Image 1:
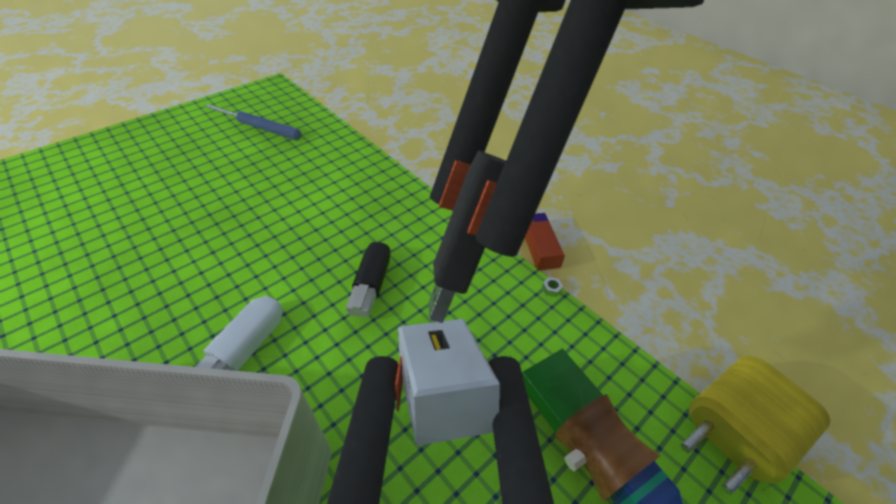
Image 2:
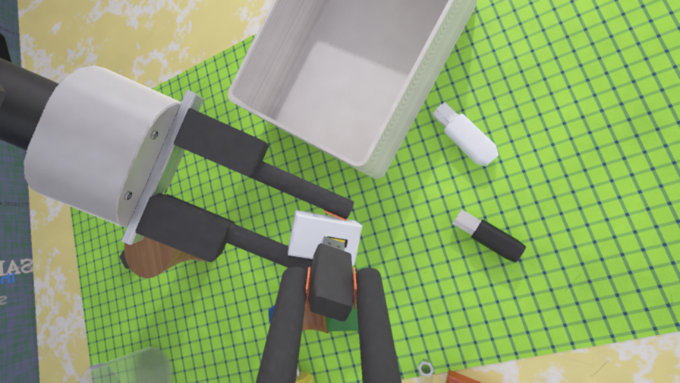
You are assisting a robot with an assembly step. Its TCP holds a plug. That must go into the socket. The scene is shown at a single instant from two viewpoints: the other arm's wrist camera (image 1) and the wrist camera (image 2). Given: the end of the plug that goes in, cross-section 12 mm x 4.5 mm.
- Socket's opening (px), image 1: (438, 339)
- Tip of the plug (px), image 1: (435, 312)
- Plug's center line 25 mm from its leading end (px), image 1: (463, 240)
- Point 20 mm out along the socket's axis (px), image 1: (437, 283)
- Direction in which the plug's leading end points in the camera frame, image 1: [-0.34, 0.89, 0.30]
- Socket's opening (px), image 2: (336, 242)
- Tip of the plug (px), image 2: (332, 242)
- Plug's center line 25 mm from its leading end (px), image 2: (331, 270)
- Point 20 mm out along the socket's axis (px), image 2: (342, 250)
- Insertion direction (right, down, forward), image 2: [-0.16, -0.07, 0.98]
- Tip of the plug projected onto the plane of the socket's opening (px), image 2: (329, 237)
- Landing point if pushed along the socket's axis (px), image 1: (436, 347)

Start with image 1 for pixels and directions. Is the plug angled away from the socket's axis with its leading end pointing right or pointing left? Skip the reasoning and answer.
Left

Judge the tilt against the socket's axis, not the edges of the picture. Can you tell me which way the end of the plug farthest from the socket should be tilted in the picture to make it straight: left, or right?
Left

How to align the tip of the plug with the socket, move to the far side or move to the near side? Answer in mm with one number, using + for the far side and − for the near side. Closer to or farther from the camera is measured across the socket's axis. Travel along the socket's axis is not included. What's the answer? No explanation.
4.8

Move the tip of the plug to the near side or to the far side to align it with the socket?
Far side

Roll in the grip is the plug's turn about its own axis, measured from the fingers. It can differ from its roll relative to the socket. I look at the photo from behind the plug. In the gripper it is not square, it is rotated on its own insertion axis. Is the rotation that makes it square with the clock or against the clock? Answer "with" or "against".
against

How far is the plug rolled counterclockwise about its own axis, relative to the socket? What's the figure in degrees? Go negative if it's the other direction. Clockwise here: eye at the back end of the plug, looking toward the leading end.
-9.3

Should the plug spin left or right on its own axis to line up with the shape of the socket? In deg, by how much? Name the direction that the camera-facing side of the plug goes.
9.3 degrees right
